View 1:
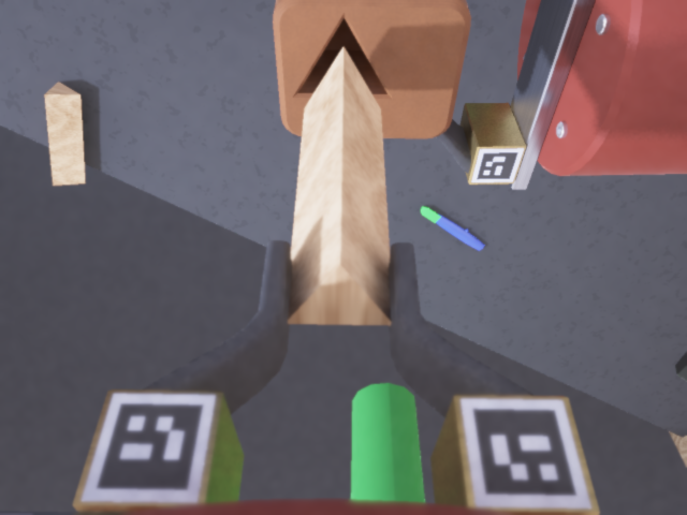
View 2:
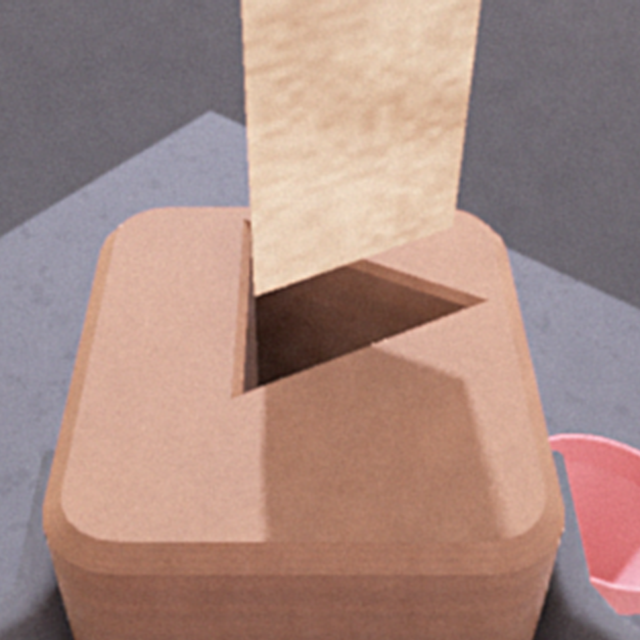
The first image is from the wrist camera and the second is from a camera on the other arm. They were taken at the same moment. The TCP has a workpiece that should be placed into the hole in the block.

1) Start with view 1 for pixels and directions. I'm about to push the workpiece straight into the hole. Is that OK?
Yes. It's lined up and straight, so push it straight in.
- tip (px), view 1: (343, 89)
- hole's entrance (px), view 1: (343, 72)
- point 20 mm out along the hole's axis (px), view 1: (342, 113)
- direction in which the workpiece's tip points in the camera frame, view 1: [0.01, -0.76, 0.65]
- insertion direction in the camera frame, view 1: [0.01, -0.76, 0.65]
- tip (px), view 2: (322, 226)
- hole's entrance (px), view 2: (321, 300)
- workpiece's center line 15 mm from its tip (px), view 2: (325, 77)
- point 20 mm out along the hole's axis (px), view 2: (324, 118)
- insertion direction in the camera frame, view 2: [0.00, 0.67, 0.74]
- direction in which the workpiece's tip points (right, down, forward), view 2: [0.00, 0.67, 0.74]
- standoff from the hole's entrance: 0.009 m
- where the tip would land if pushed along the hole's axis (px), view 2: (321, 300)
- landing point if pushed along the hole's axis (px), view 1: (343, 72)
